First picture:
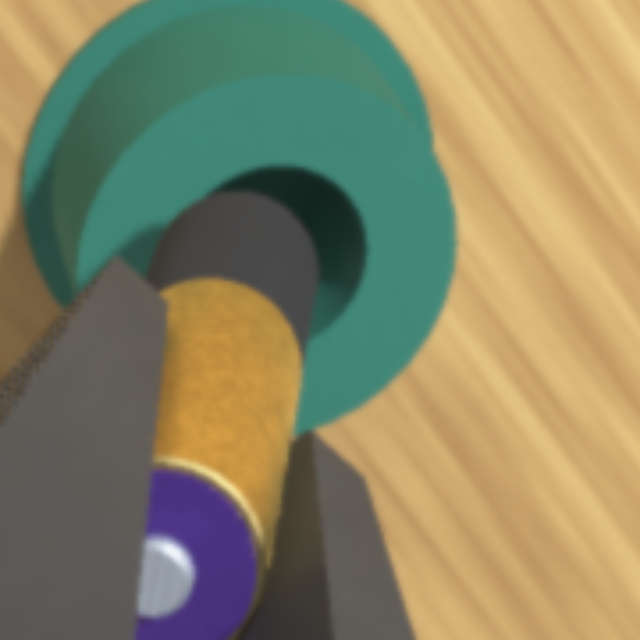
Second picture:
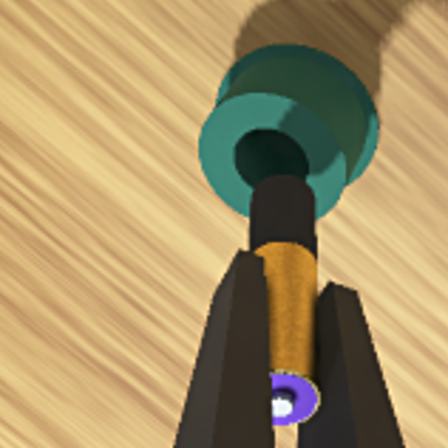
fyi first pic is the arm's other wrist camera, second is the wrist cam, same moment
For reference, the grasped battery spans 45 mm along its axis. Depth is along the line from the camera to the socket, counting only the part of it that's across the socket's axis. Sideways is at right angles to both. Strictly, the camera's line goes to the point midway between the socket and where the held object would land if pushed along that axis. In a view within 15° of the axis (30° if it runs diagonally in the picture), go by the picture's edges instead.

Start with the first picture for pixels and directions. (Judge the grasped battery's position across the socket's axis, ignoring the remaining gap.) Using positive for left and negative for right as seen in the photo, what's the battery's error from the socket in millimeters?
+2.4 mm
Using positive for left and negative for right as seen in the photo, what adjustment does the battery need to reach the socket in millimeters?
-2.4 mm
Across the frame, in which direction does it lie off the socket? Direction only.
left
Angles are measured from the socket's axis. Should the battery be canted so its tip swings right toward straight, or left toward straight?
Left
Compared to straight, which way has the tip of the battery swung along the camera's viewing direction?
Away from the camera
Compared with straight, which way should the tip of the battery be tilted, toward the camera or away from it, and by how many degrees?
Toward the camera, 13°
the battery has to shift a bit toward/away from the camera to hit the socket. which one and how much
away, 4.2 mm
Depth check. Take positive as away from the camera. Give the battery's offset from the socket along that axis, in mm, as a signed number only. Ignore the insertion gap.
-4.2
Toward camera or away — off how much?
4.2 mm toward the camera.
